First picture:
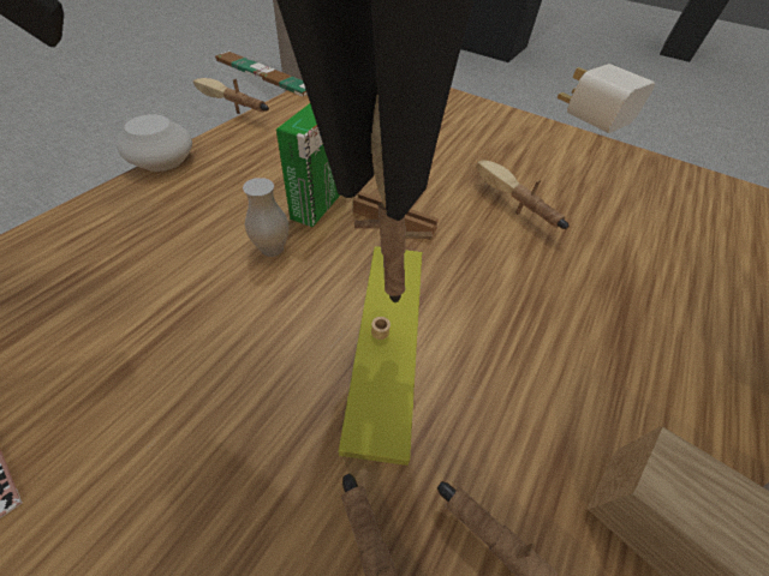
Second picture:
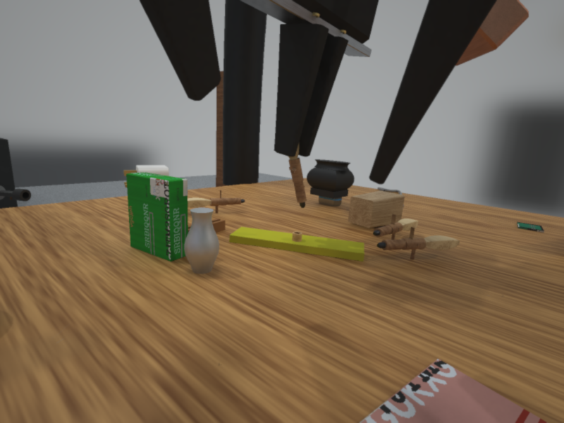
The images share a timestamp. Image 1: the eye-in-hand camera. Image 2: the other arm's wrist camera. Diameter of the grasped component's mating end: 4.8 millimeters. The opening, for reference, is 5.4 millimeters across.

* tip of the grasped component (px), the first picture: (395, 300)
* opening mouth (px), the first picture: (381, 324)
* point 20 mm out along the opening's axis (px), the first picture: (384, 295)
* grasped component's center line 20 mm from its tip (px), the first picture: (393, 257)
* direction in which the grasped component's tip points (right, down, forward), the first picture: [0.06, 0.79, 0.61]
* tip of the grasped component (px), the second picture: (303, 207)
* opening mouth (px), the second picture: (297, 232)
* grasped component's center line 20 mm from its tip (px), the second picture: (298, 184)
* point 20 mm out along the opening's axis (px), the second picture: (299, 209)
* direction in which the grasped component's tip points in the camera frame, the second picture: [0.20, 0.93, 0.31]
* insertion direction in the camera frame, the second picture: [-0.06, 0.97, 0.23]
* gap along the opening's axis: 20.9 mm
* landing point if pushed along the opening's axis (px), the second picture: (301, 231)
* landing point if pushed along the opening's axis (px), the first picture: (390, 329)
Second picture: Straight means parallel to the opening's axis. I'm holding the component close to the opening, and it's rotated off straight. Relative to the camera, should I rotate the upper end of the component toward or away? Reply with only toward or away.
away
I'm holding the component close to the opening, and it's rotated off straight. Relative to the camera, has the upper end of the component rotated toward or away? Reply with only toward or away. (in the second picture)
toward
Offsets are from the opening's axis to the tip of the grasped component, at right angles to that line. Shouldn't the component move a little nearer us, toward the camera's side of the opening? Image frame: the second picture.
Yes
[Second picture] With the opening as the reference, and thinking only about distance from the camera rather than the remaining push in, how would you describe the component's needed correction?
Closer to the camera
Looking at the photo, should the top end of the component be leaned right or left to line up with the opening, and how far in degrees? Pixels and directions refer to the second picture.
Right, 14°
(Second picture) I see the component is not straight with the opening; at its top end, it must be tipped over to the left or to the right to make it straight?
It must be tipped to the right.
